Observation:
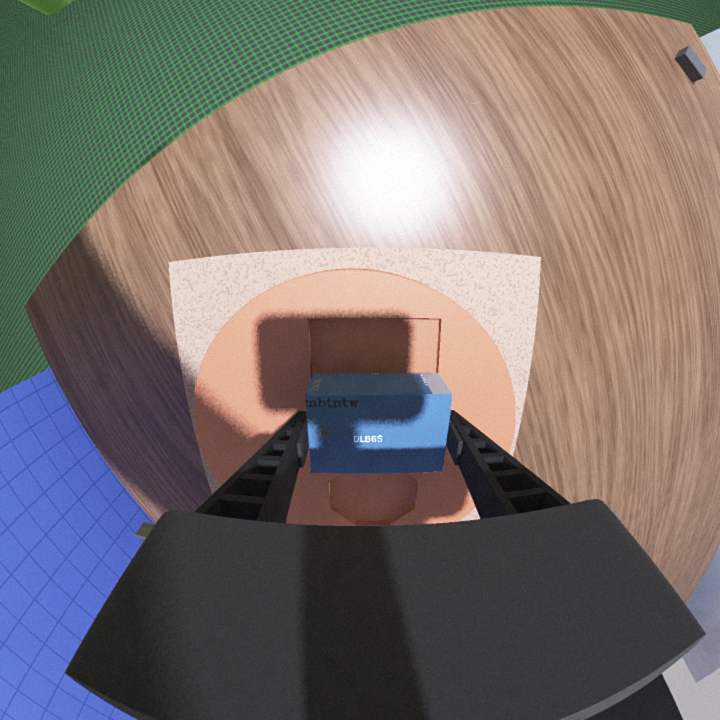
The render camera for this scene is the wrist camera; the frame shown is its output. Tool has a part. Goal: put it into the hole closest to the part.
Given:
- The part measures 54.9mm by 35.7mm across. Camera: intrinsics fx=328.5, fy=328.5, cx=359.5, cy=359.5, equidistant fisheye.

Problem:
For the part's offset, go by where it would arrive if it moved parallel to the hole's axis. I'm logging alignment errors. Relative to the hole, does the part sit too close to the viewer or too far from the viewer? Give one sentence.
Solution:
It sits too far from the viewer.
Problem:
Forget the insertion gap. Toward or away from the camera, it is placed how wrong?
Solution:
Too far away from the camera
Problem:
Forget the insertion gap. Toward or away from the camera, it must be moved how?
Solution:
Toward the camera
